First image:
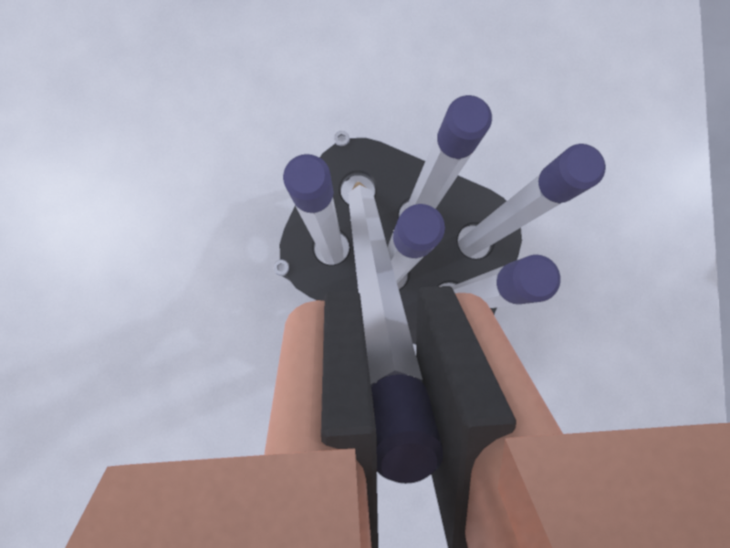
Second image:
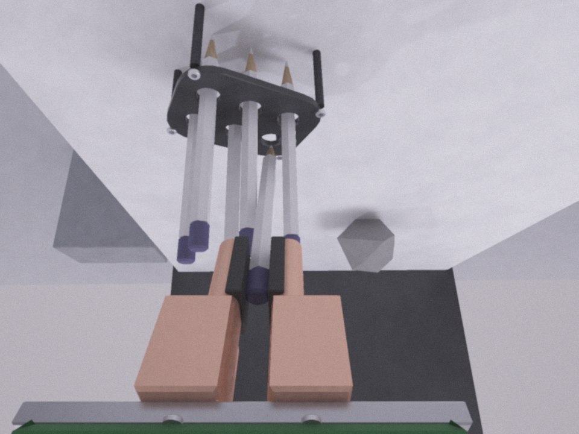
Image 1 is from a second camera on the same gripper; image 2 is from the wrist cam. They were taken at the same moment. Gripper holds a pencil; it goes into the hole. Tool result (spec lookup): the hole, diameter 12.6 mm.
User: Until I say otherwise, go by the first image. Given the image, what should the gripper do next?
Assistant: Tilt the pencil's rear end 3° to the left and 33° further from the camera, pivoting on its leading end. Shift the pencil 2.0 mm nearer to the camera. Then slide it straight in.
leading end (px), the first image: (357, 181)
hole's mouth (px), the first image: (357, 188)
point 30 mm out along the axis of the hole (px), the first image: (357, 160)
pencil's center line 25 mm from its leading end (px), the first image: (361, 203)
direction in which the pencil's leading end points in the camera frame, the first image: [-0.06, -0.45, 0.89]
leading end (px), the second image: (271, 145)
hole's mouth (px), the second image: (271, 140)
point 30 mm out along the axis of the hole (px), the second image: (271, 183)
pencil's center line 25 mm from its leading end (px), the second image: (269, 164)
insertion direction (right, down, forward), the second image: [-0.02, -0.93, 0.37]
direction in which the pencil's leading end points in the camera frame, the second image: [0.00, -0.58, 0.81]
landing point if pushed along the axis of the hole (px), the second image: (271, 142)
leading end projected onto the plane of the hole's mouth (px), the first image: (357, 183)
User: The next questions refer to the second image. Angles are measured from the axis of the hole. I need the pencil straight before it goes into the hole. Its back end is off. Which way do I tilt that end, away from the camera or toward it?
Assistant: Away from the camera.
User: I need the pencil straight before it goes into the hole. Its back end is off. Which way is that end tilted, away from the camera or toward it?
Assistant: Toward the camera.
